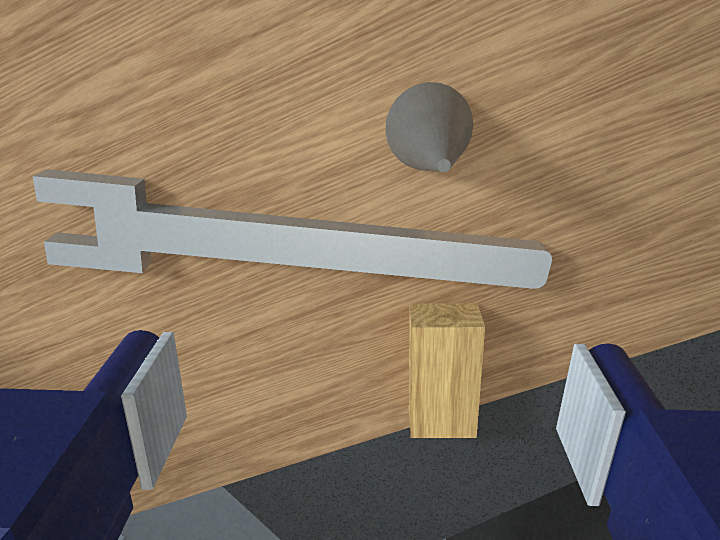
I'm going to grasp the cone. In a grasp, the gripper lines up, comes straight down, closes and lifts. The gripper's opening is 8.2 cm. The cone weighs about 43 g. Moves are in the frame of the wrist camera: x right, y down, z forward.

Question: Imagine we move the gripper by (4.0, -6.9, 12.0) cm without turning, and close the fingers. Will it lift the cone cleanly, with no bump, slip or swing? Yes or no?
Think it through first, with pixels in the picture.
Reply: Open fingertips: (362, 164) and (553, 168)
Their height above the table: 6.1 cm
Way in: clear.
The fingers overlap it by 1.5 cm from their tips.
Width at the pads: 1.3 cm
Once gripped, the pads press on it about 15° from head-on.
Weight: about 43 g
Center of mass: (432, 136), 0.0 cm horizontally from the middle of where it's gripped
The pads can hold that.
Answer: Yes
